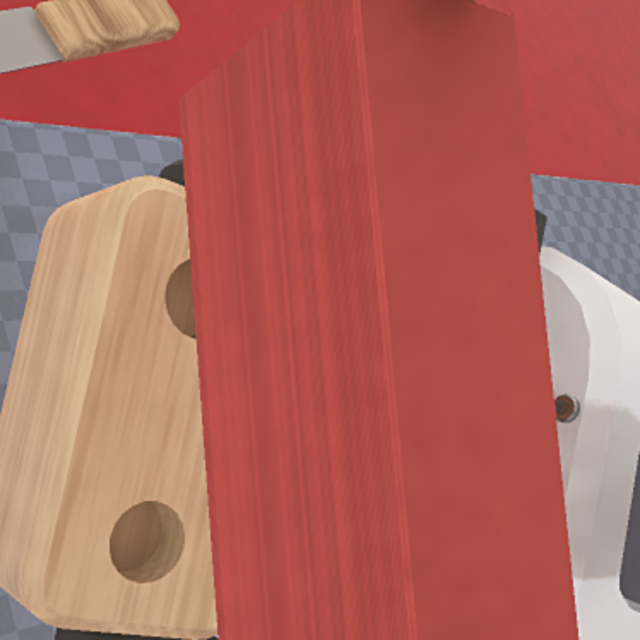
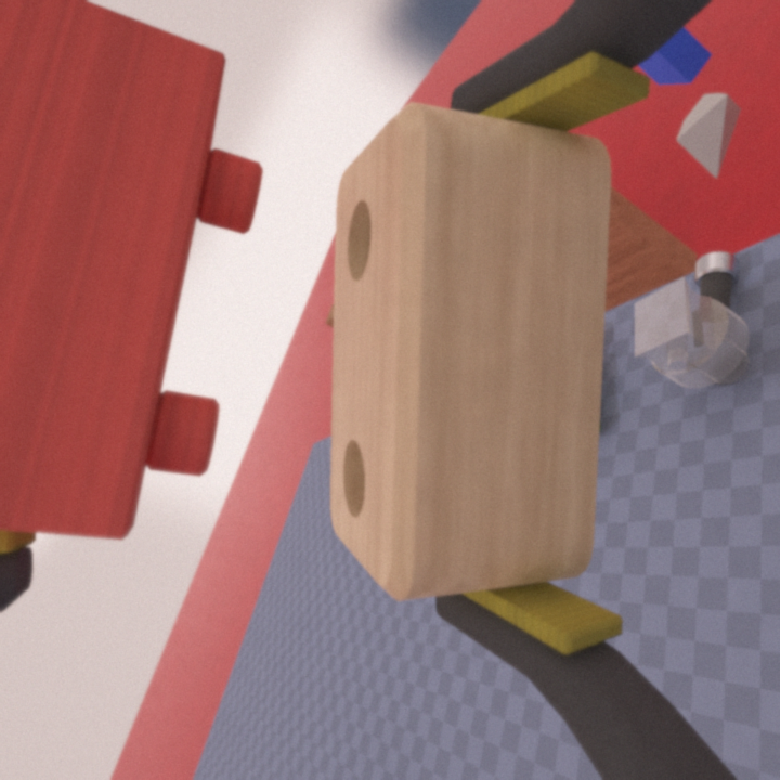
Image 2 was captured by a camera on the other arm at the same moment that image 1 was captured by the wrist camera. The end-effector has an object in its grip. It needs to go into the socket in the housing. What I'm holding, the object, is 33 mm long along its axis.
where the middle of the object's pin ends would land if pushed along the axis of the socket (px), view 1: [176, 373]
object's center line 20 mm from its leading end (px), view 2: [42, 269]
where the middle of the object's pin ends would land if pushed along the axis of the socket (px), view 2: [354, 319]
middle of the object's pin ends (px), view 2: [235, 313]
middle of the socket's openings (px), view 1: [175, 419]
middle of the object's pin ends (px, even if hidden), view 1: [239, 378]
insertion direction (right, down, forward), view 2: [0.94, 0.00, 0.34]
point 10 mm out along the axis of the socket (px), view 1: [215, 426]
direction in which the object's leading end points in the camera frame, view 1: [-0.56, 0.11, 0.82]
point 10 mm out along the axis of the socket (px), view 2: [275, 359]
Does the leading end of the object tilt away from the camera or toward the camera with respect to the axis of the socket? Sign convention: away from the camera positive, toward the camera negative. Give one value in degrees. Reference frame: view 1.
-1
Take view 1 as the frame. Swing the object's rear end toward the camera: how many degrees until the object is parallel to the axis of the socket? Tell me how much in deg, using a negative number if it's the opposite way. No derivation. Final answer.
+1
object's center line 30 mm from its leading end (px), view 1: [448, 324]
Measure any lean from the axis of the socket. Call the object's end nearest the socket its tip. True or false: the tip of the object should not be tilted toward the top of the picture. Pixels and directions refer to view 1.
False
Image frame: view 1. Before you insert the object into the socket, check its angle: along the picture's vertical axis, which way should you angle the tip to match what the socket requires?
Up
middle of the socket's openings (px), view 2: [356, 361]
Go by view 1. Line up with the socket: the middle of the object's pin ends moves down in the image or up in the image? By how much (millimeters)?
down, 5.4 mm
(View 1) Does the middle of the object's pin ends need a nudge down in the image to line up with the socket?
yes
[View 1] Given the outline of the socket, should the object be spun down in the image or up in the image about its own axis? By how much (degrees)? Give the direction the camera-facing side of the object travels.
up, 13 degrees
